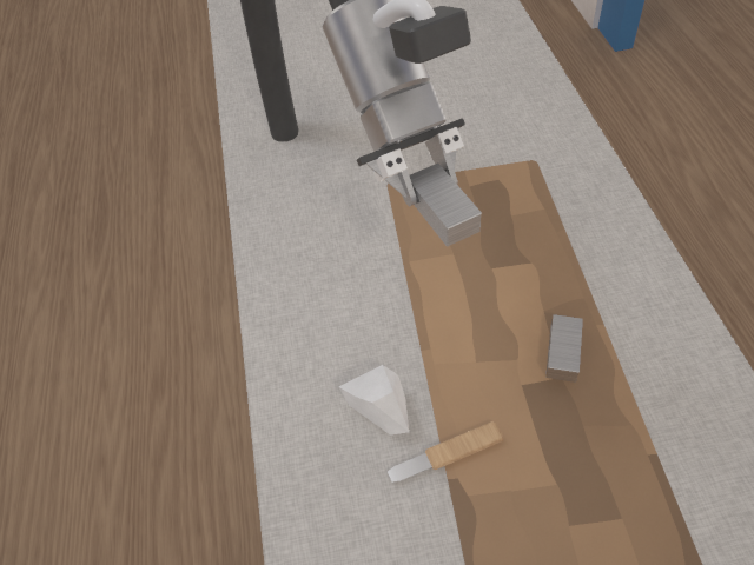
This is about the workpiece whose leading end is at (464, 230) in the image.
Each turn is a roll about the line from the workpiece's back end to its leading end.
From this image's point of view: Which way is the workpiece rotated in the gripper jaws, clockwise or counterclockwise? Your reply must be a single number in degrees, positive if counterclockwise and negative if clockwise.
+2
